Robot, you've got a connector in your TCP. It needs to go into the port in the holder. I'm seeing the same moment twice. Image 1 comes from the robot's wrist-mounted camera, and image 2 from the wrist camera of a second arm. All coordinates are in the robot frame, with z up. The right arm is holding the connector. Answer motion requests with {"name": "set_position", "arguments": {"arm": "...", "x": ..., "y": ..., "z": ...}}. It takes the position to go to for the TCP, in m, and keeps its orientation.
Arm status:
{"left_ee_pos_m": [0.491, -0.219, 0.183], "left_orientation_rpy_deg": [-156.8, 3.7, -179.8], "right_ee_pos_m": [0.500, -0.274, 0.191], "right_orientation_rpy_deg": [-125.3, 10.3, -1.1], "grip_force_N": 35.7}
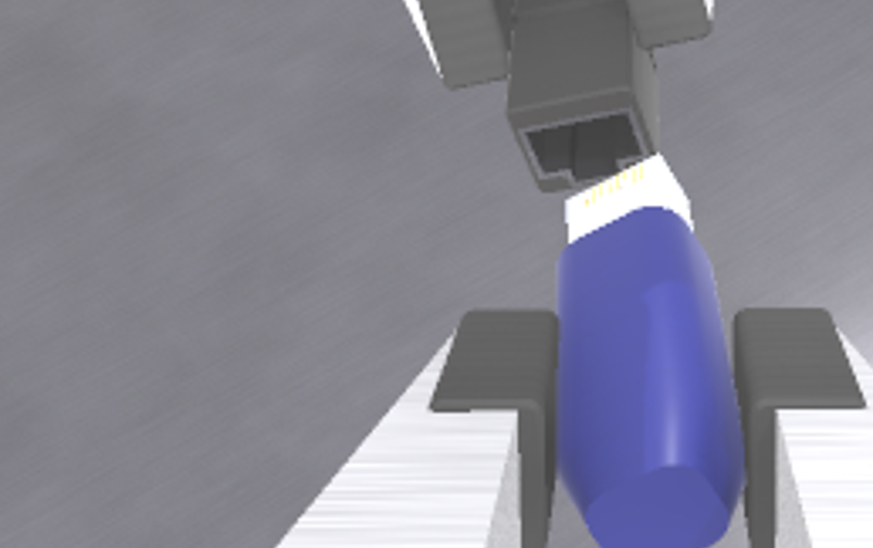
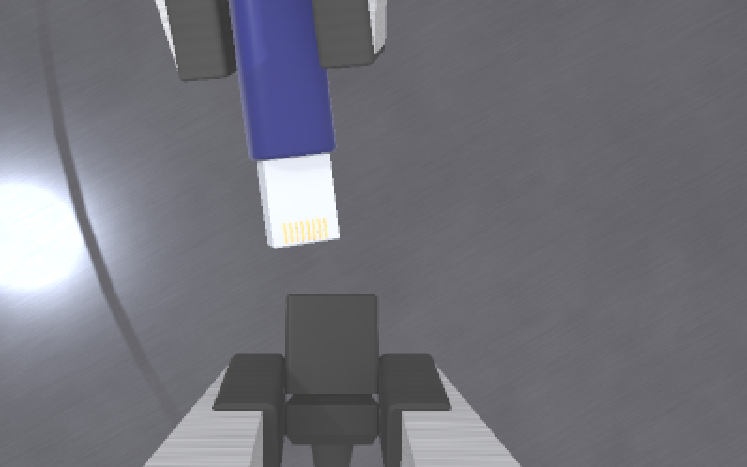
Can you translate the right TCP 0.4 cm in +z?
{"name": "set_position", "arguments": {"arm": "right", "x": 0.500, "y": -0.274, "z": 0.195}}

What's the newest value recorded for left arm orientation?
[-156.8, 3.7, -179.8]
